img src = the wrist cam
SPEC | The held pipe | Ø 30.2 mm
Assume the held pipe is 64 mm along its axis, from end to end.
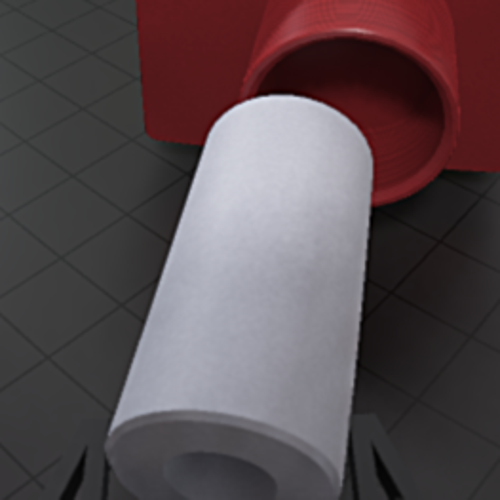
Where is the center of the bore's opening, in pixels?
(347, 126)
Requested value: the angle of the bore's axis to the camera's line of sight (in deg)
37 degrees
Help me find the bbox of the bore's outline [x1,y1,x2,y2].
[252, 43, 445, 198]
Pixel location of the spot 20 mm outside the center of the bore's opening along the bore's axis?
(339, 198)
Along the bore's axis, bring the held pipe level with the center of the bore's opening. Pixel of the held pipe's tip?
(294, 134)
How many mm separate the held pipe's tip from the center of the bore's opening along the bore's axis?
9.1 mm
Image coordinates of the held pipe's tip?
(288, 164)
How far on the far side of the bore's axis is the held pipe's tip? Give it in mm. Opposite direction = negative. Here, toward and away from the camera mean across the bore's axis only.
+3.7
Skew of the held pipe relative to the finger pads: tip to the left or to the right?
right
